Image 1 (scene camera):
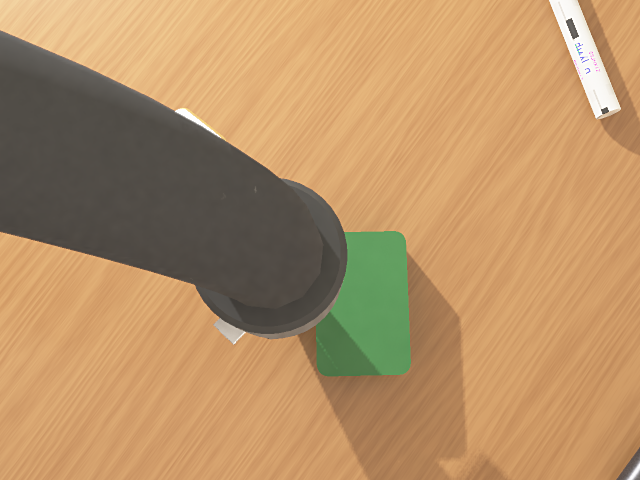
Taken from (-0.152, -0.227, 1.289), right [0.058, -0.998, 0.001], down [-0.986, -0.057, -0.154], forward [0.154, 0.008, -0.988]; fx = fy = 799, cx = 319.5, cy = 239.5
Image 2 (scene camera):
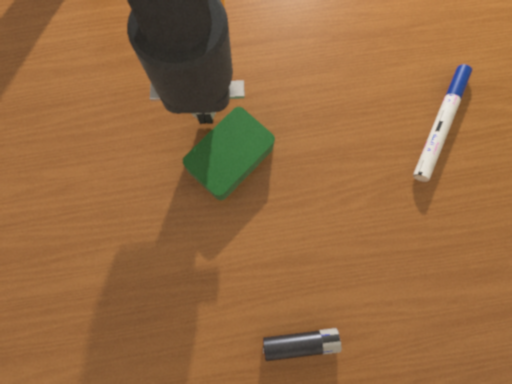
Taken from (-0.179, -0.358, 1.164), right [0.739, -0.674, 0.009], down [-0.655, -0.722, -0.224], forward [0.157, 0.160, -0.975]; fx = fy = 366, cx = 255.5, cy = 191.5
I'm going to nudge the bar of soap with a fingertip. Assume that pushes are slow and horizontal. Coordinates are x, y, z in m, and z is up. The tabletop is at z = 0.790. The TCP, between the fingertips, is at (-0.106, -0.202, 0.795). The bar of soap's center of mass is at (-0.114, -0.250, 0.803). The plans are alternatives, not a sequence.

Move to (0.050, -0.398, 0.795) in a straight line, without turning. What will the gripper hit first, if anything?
The bar of soap

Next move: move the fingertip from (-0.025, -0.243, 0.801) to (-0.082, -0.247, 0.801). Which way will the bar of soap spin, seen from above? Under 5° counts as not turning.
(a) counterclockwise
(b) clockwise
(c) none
c

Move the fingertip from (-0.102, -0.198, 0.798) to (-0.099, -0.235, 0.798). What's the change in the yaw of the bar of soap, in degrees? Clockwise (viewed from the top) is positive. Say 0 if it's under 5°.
20

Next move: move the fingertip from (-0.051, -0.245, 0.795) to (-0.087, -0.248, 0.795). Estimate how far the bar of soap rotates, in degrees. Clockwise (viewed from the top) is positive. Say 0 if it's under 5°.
0

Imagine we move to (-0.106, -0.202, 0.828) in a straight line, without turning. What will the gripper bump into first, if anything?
Nothing

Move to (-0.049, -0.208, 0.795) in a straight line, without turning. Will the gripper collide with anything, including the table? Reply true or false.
false

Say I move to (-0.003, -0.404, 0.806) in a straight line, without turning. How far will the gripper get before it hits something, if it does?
About 0.010 m
